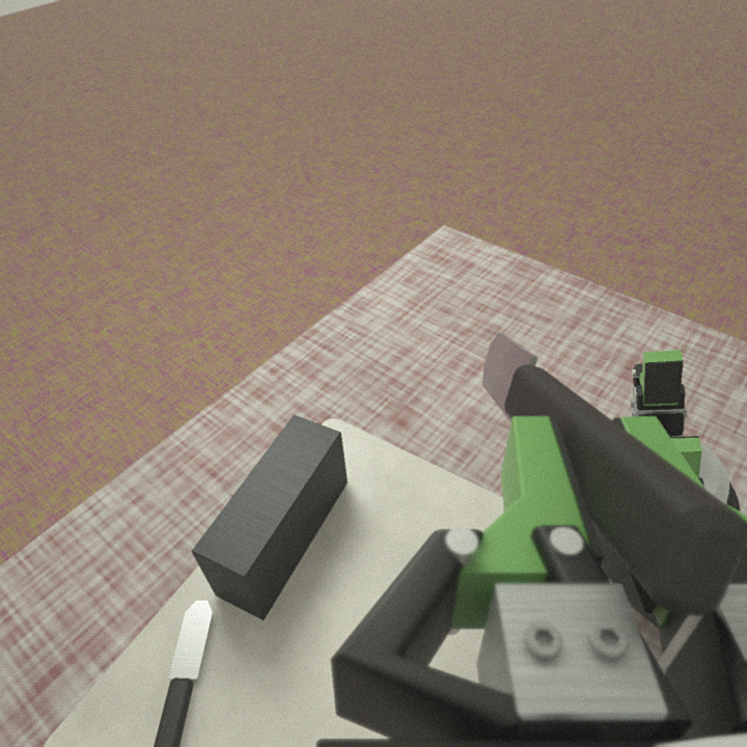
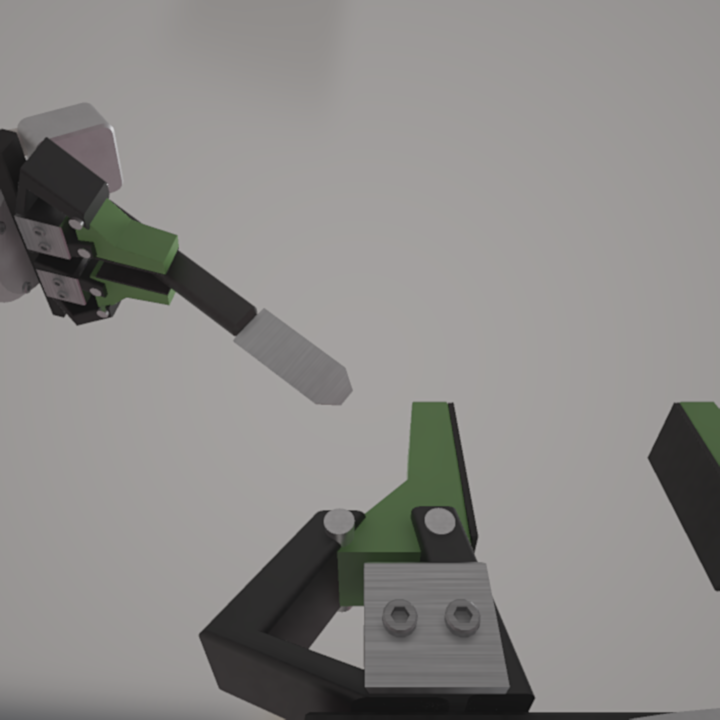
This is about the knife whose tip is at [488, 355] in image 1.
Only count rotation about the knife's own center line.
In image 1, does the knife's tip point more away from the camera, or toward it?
away
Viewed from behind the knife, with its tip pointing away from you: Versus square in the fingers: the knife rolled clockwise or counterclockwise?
clockwise
